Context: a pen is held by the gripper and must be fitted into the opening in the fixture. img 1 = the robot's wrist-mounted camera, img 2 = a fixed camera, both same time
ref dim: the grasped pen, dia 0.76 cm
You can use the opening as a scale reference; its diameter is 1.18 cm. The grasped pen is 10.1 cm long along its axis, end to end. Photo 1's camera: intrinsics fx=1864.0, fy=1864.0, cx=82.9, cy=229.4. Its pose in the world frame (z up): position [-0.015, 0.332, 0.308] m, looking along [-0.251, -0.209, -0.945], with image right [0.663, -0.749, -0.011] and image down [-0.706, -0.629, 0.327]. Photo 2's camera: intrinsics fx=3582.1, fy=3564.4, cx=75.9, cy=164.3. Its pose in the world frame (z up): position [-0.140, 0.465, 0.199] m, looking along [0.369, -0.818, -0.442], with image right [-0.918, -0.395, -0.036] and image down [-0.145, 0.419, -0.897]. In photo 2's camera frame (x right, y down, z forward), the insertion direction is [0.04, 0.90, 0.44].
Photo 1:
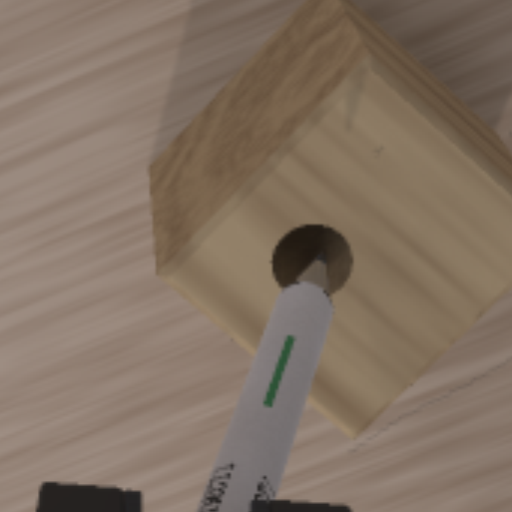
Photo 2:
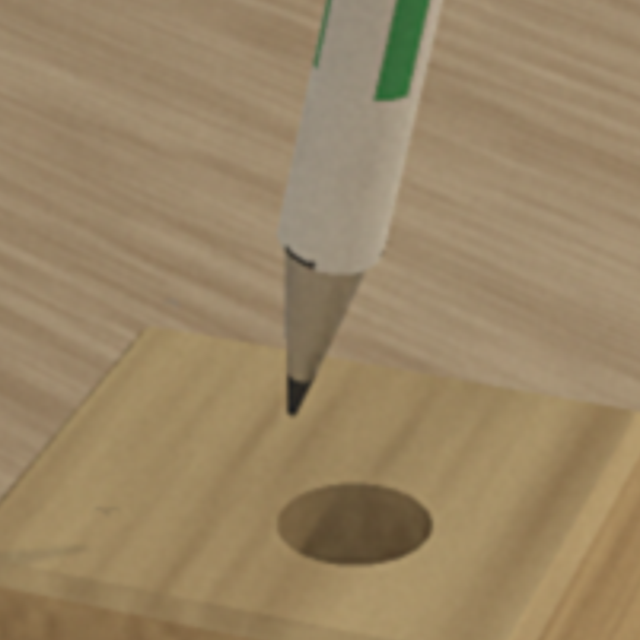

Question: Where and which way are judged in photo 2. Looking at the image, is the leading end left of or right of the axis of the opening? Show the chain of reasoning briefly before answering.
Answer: Leading end at (292, 412), opening at (354, 523)
Gap along the axis ≈ 10.7 mm
Pushed straight in, it lands at (293, 535)
Its miss has a component of 61.1 px left
Scale that way ≈ 13.37 px/mm
Offset = 61.1 / 13.37 = 4.6 mm
Answer: left
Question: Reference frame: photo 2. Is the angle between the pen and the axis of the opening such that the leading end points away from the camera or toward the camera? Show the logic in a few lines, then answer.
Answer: If it were straight, the pen would be seen about 60° from end-on
It's seen about 49° from end-on
Its back end leans 60 - 49 = 11° toward the camera, so its leading end points away from the camera
Answer: away
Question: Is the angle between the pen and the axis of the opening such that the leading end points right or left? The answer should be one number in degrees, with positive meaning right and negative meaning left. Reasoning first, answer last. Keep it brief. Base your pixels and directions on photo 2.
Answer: Leading end at (292, 412)
30 mm back along its center line: (363, 90)
If it were straight, that would be at (288, 42)
The difference has a component of 75.0 px right
At about 14.51 px/mm, that's 75.0 / 14.51 = 5.2 mm
Its back end leans asin(5.2 / 30) = 10° that way, so its leading end points left
Answer: -10
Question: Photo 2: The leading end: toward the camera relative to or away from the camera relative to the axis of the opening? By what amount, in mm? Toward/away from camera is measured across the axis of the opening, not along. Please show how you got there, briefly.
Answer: Photo 2: leading end at (292, 412), opening at (354, 523)
Photo 1: leading end at (322, 255), opening at (312, 262)
Let g be the gap along the axis, d the offset away from photo 2's camera, and s the offset to the right in photo 2
s ≈ -4.6 mm
In photo 2 it looks 8.1 mm out along the axis: 0.85 g + 0.53 d + 0.01 s = 8.1
In photo 1 it looks 1.6 mm across the axis (right is positive): 0.77 d - 0.64 s = 1.6
Solving: g = 10.7 mm, d = -1.7 mm
Answer: toward, 1.7 mm
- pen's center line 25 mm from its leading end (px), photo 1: (294, 337)
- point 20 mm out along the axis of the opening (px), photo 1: (327, 313)
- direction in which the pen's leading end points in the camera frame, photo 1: [0.25, -0.40, 0.88]
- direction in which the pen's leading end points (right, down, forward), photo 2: [-0.13, 0.78, 0.61]
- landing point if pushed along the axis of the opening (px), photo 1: (314, 230)
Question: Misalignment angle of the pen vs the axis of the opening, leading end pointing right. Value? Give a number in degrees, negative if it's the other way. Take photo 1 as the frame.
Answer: 15
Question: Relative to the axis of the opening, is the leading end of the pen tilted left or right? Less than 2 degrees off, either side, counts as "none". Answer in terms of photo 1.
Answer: right
